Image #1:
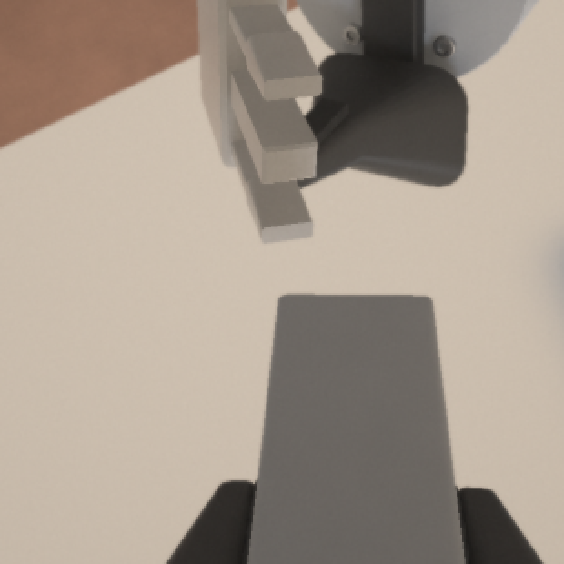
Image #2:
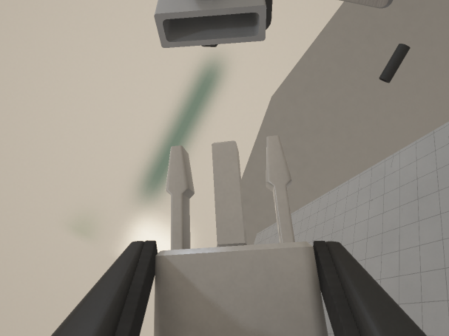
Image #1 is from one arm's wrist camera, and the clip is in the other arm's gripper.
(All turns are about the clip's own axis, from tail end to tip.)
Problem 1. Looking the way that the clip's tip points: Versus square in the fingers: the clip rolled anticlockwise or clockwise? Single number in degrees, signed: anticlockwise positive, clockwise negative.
+6

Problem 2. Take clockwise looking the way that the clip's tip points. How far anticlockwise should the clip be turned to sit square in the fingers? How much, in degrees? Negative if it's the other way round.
-6

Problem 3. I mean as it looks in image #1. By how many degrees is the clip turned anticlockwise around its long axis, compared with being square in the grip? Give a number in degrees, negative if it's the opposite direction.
-6
